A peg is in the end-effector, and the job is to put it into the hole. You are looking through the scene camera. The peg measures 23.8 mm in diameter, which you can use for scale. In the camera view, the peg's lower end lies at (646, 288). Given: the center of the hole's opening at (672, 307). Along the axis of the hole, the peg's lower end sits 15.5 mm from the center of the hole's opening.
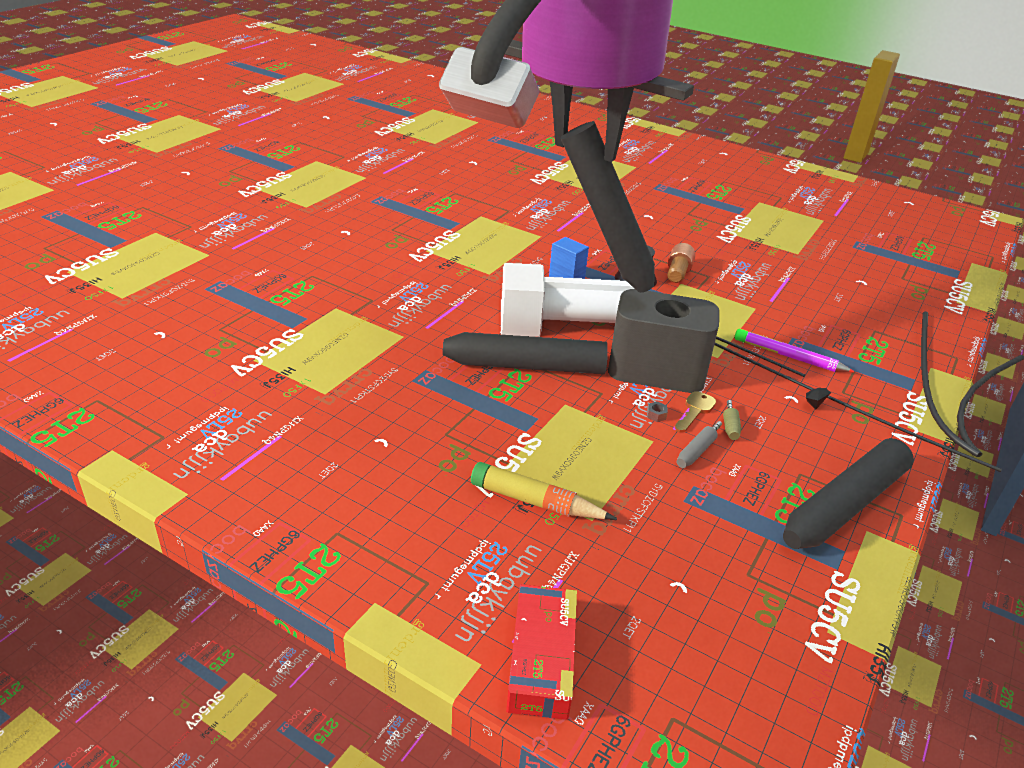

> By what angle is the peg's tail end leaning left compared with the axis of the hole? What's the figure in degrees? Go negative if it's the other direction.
31
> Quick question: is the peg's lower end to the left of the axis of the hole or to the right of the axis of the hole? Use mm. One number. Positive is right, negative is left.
-20.5
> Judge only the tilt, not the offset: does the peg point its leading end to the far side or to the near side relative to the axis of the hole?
Near side
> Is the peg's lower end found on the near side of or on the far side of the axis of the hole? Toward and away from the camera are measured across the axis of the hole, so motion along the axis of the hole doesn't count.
Near side
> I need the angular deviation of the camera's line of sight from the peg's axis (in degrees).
69°
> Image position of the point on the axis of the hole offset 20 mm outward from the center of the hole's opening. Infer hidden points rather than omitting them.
(677, 283)
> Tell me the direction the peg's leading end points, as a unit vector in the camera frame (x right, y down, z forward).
[0.43, 0.81, 0.39]
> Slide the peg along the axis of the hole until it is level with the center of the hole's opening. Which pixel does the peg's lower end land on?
(642, 307)
